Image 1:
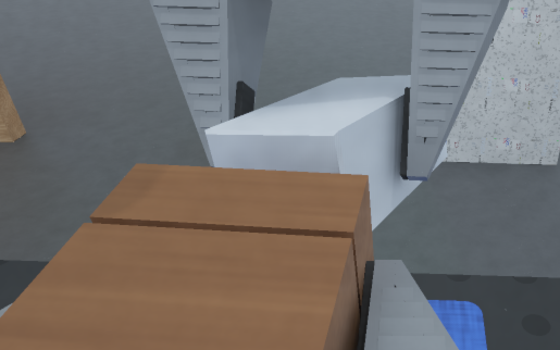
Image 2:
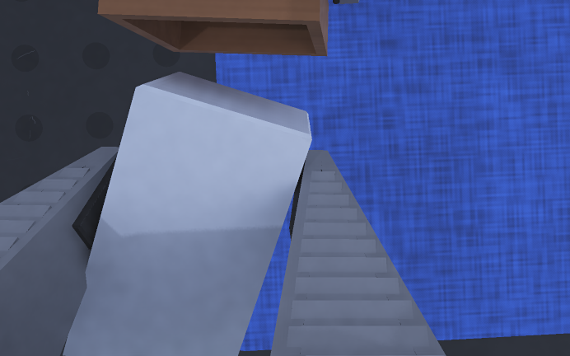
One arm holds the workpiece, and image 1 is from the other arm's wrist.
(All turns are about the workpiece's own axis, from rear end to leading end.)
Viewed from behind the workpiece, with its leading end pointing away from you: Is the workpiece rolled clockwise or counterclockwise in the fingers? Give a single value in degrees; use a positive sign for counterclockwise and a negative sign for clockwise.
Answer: -7.7
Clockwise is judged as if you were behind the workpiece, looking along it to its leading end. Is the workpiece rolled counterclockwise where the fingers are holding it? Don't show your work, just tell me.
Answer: No
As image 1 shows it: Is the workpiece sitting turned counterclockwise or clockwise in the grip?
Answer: Counterclockwise
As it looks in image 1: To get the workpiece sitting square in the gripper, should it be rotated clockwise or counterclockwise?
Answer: Clockwise
